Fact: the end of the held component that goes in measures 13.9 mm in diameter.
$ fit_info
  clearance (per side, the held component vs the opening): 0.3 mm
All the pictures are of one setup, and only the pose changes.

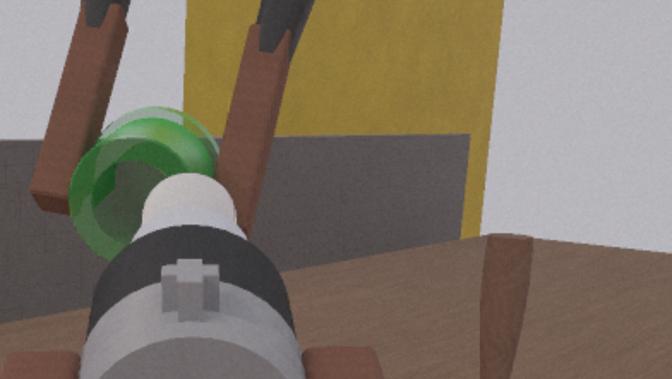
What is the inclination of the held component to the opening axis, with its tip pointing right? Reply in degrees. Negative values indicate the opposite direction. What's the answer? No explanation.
-8
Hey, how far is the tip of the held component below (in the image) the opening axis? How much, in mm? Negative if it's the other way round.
-2.6
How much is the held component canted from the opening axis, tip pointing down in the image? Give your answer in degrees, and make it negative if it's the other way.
-7
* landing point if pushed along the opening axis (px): [205, 190]
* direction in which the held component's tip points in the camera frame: [-0.02, -0.49, 0.87]

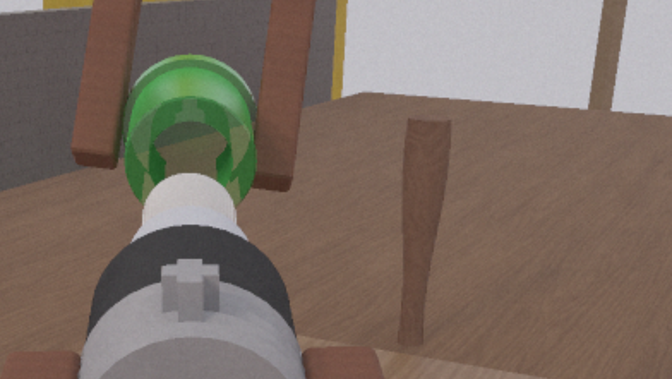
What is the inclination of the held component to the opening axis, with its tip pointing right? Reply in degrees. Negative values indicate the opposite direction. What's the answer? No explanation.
0
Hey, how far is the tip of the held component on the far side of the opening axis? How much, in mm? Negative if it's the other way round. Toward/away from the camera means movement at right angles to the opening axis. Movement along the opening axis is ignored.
0.1
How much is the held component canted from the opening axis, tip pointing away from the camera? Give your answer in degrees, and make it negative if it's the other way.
0
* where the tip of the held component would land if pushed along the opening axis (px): [189, 163]
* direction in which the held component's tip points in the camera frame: [-0.02, -0.49, 0.87]

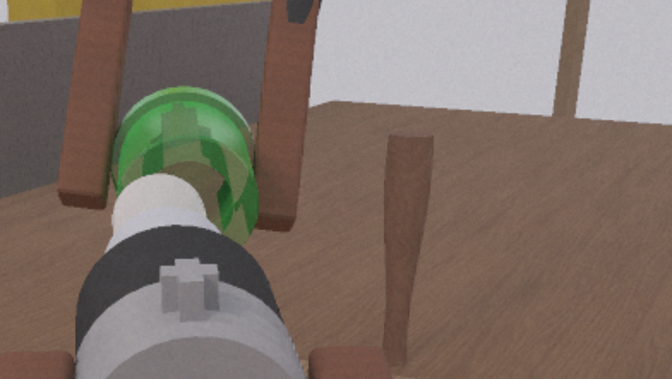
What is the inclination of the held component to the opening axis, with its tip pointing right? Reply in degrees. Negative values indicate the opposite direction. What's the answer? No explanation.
-3
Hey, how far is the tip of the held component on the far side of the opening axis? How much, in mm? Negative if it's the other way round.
-1.5
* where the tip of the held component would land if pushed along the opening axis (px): [158, 198]
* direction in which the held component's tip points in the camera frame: [-0.09, -0.49, 0.87]

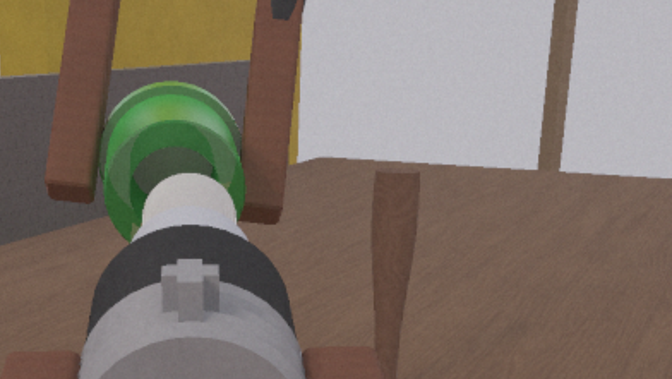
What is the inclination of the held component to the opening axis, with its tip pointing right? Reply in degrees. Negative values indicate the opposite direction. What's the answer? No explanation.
2
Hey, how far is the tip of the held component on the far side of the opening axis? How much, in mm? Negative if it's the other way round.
1.0
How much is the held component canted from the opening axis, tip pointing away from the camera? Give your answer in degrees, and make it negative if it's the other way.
-3
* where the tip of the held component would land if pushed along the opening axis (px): [186, 196]
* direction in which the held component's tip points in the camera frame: [-0.02, -0.49, 0.87]
